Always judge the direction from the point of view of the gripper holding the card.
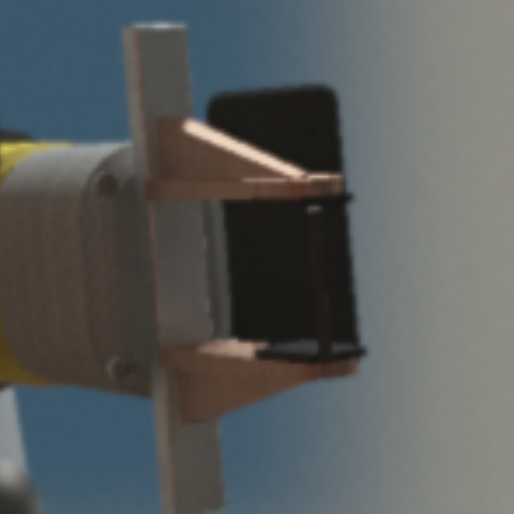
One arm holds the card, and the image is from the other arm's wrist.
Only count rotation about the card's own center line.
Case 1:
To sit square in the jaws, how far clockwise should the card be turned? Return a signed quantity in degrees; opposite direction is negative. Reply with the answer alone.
0
